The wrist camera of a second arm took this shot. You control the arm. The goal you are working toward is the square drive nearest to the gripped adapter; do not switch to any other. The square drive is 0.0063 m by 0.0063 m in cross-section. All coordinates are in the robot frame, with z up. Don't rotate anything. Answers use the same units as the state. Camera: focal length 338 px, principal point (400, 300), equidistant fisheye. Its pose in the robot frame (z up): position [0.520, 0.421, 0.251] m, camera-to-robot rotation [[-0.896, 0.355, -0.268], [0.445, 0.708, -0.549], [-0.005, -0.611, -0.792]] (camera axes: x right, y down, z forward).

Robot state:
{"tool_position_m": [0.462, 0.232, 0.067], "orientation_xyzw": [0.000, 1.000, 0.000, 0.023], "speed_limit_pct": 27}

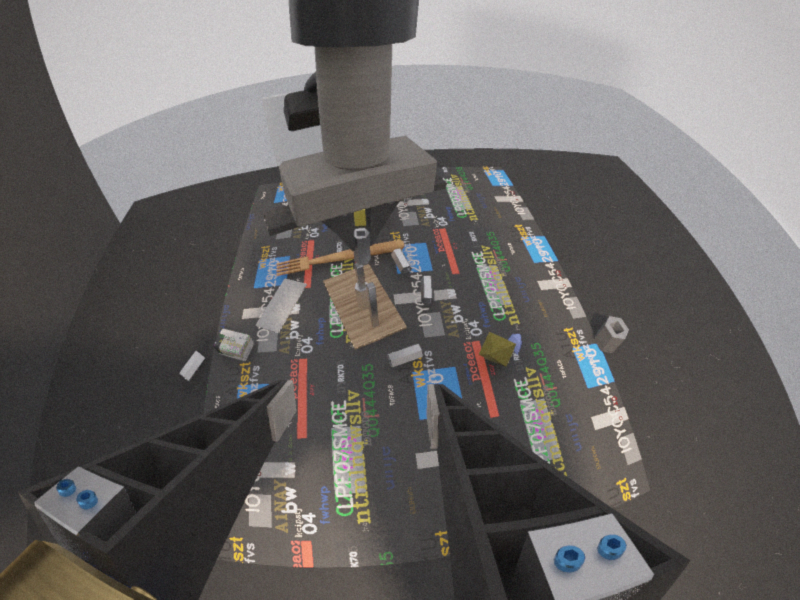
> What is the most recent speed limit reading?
27%
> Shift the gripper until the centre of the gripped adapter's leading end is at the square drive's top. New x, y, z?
[0.464, 0.226, 0.056]
